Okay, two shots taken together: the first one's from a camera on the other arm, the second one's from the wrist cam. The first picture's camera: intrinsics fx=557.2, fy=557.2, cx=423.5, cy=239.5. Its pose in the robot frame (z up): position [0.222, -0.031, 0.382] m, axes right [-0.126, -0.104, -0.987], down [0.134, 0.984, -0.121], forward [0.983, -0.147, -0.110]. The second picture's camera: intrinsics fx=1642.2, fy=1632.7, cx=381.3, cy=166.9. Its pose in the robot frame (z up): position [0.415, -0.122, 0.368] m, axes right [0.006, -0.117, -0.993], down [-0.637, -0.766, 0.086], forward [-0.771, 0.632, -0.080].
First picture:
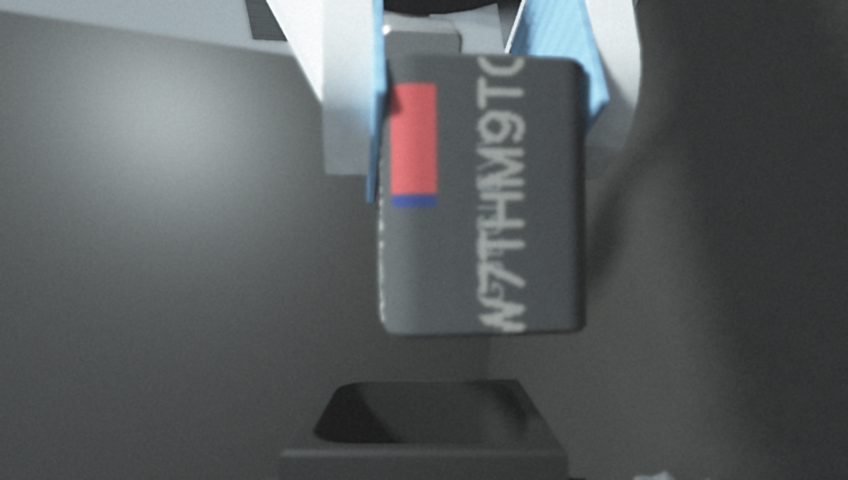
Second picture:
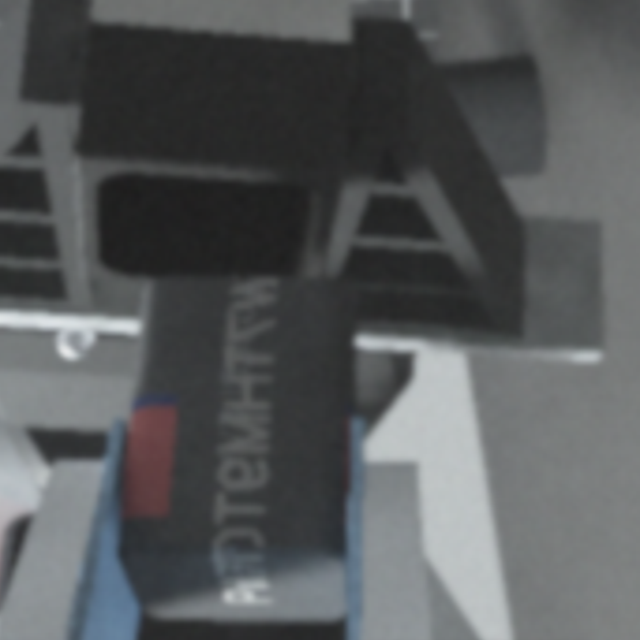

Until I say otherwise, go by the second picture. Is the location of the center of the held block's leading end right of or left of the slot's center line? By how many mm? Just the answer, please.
right, 5.3 mm

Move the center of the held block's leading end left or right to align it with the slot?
left

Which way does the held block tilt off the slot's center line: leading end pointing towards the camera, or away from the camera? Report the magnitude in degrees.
0°

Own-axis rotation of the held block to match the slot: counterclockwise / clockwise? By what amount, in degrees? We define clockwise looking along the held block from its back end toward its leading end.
clockwise, 8°

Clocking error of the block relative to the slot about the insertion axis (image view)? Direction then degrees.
CCW 8 deg

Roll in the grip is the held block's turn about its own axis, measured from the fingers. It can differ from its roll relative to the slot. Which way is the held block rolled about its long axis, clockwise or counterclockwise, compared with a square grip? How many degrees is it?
0°

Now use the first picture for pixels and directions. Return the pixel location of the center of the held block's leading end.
(472, 321)

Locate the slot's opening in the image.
(424, 407)

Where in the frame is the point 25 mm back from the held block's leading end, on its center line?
(470, 93)

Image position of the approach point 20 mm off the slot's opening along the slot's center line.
(424, 225)

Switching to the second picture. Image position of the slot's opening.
(206, 232)

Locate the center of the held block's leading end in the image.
(255, 321)

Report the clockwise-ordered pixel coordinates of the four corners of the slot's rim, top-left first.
(94, 168), (325, 185), (304, 288), (97, 274)

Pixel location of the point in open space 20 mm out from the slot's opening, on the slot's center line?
(192, 419)

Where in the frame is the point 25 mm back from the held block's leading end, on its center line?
(239, 574)

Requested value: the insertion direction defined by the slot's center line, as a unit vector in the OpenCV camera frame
[0.01, -0.85, 0.52]

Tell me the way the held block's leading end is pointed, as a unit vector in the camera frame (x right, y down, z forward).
[0.02, -0.85, 0.52]

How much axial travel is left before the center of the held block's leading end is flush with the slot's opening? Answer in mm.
9.4 mm

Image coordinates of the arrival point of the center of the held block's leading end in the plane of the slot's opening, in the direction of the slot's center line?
(259, 235)

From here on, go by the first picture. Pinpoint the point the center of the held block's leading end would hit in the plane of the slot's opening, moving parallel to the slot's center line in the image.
(472, 407)

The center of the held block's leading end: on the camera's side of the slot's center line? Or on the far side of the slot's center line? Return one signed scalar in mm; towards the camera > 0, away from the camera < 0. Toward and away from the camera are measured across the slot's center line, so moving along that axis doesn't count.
-0.3
